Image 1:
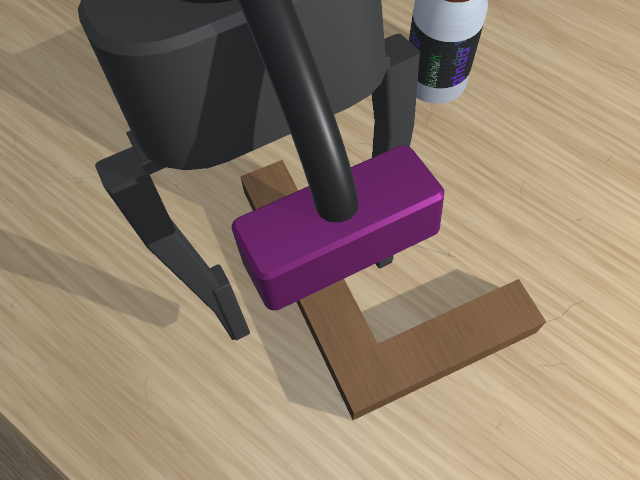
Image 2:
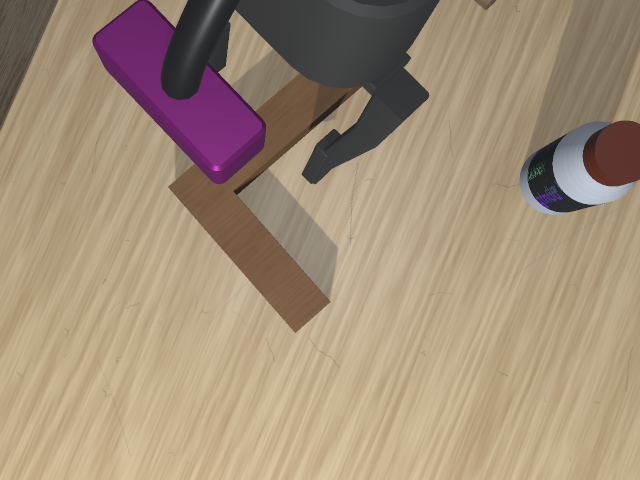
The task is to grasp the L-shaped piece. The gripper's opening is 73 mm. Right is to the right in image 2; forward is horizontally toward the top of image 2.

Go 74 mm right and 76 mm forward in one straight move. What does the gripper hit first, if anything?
Nothing
